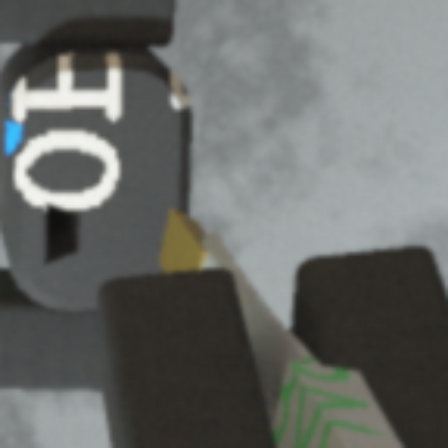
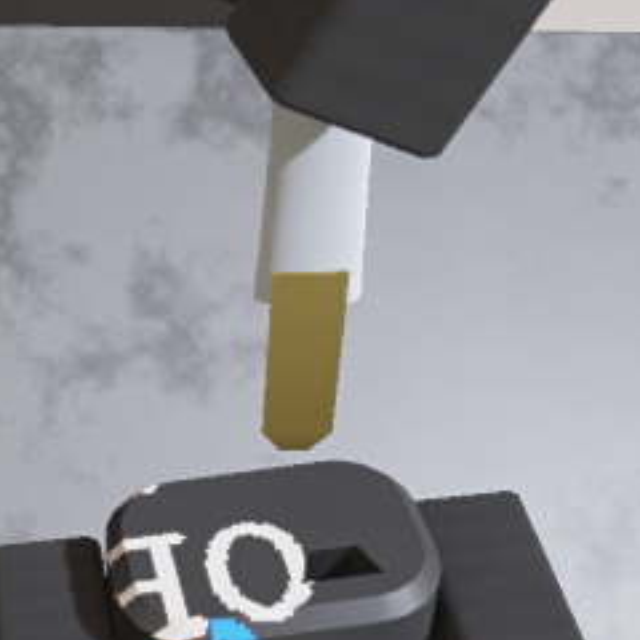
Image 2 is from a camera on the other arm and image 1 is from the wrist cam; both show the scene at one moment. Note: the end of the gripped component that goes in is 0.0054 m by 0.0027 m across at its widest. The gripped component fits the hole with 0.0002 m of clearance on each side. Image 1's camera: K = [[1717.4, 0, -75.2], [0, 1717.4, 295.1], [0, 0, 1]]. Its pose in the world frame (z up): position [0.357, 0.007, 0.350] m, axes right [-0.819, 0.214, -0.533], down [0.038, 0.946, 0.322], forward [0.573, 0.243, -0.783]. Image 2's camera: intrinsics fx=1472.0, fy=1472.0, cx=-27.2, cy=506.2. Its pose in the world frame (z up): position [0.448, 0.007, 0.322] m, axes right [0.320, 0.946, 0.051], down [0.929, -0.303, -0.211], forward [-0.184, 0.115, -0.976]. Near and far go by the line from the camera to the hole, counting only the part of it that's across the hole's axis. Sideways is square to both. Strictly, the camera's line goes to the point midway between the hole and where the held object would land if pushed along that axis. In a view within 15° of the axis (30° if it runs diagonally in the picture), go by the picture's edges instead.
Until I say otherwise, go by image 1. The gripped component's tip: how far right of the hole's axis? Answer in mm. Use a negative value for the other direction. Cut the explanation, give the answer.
9.6
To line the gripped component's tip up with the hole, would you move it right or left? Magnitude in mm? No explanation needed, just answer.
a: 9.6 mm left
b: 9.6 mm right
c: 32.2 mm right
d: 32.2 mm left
a
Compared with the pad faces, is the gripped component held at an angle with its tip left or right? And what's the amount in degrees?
3 degrees left
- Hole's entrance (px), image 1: (62, 232)
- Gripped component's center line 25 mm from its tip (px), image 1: (231, 310)
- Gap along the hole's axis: 2.9 mm
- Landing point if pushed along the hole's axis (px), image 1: (169, 221)
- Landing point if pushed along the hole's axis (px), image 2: (291, 472)
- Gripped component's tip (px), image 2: (293, 446)
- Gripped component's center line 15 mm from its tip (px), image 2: (306, 292)
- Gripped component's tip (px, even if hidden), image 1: (173, 229)
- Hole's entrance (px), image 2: (336, 562)
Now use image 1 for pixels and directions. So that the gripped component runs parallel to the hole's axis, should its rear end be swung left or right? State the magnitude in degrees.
1 degree left
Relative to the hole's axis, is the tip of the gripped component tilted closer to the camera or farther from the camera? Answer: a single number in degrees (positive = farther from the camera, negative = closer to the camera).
-1
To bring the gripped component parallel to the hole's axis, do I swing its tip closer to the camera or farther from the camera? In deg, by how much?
1 degree farther
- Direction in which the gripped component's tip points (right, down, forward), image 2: [0.08, 0.72, 0.69]
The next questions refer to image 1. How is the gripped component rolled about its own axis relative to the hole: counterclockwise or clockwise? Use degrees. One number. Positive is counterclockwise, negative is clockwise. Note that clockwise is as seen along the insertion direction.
-10
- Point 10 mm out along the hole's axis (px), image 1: (73, 260)
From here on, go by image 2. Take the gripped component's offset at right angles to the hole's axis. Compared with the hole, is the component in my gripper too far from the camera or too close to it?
It's too far from the camera.
